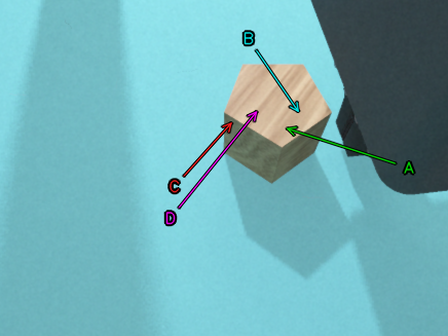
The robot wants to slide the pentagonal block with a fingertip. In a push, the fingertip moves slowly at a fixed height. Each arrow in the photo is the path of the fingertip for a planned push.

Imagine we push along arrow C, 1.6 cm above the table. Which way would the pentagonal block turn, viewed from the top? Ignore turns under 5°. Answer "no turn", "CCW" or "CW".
CW
